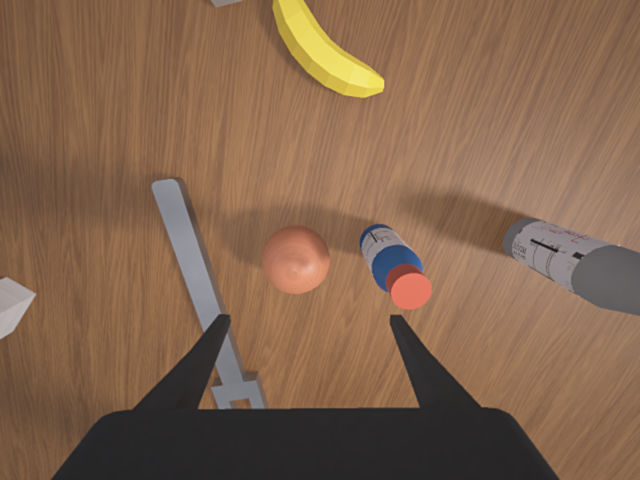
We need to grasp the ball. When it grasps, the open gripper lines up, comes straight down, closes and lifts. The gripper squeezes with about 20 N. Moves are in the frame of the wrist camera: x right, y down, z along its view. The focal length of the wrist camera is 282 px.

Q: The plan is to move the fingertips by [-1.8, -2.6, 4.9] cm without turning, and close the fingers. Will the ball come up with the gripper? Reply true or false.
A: false

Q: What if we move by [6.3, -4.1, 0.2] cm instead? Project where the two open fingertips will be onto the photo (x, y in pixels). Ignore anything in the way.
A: [328, 253] and [483, 255]

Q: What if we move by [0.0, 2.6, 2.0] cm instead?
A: [239, 346] and [382, 346]

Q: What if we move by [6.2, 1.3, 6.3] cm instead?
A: [324, 312] and [442, 313]

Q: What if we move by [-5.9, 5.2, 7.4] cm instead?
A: [191, 352] and [306, 352]

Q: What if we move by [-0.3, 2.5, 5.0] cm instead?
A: [246, 331] and [371, 331]

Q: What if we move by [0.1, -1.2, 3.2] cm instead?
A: [245, 290] and [381, 291]

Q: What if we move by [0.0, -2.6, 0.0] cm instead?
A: [230, 277] and [389, 278]
